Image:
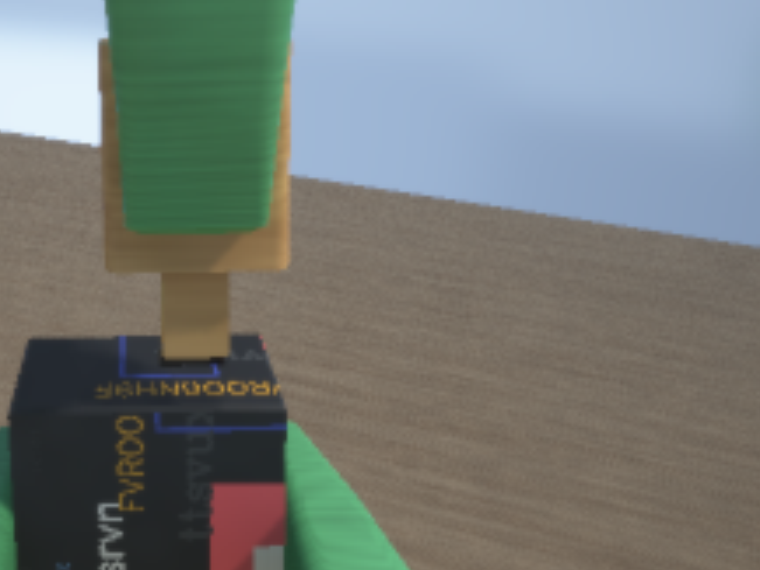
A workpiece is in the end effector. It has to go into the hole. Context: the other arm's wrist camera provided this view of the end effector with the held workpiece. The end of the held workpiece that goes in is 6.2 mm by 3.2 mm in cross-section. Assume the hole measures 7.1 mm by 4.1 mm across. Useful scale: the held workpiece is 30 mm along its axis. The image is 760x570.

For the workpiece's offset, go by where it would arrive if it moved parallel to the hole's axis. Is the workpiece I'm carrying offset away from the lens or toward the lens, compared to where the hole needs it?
It's offset toward the lens.
